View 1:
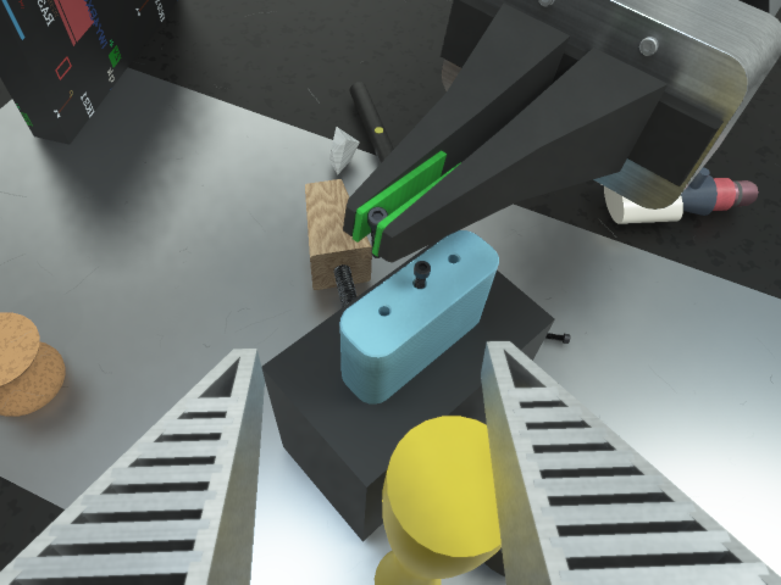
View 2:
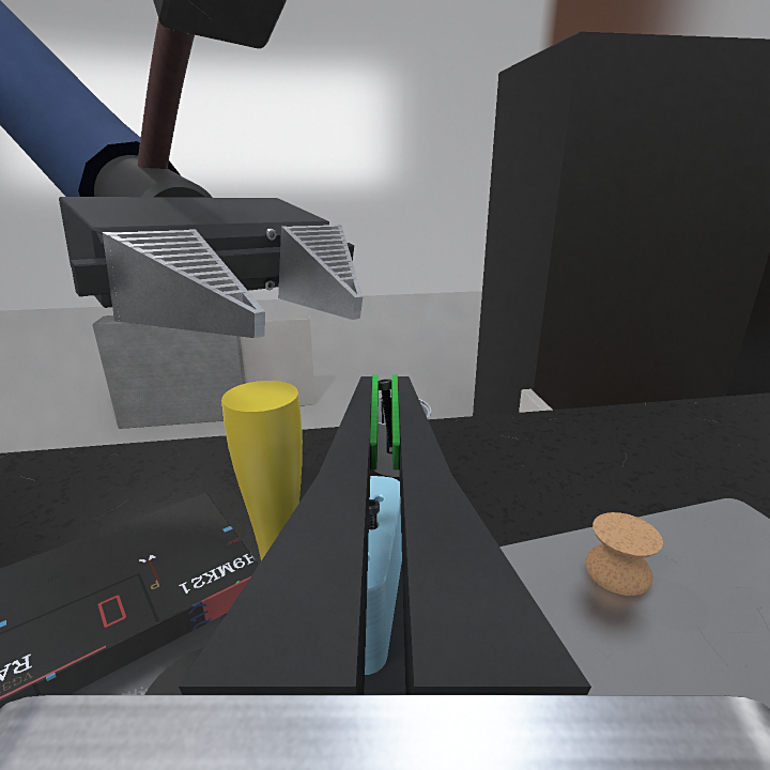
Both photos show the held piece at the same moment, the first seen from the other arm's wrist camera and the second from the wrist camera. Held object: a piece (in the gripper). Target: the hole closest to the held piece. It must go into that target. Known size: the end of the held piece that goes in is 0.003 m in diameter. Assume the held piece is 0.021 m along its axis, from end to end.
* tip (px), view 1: [377, 253]
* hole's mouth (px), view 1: [384, 310]
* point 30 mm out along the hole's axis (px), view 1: [389, 244]
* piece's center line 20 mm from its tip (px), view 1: [377, 218]
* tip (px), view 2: [393, 446]
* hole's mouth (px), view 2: [378, 498]
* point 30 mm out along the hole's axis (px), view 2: [378, 418]
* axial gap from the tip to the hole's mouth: 20.8 mm
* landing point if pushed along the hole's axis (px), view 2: [392, 500]
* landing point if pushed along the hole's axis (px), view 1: [374, 297]
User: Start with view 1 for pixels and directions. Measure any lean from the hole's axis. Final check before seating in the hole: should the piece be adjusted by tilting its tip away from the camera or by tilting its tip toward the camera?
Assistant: It should be adjusted by tilting its tip 13° toward the camera.
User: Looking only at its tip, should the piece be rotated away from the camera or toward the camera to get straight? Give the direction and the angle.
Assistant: Toward the camera, 13°
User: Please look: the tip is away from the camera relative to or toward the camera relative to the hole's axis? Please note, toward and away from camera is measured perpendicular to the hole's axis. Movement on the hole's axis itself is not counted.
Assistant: away
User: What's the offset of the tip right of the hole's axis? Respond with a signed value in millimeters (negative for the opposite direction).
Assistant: -2.9
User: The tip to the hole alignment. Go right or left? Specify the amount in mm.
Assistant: right, 2.9 mm
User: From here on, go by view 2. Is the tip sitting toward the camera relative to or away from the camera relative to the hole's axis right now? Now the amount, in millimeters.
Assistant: toward, 1.4 mm
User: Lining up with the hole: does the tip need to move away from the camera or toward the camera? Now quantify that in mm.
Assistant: away, 1.4 mm
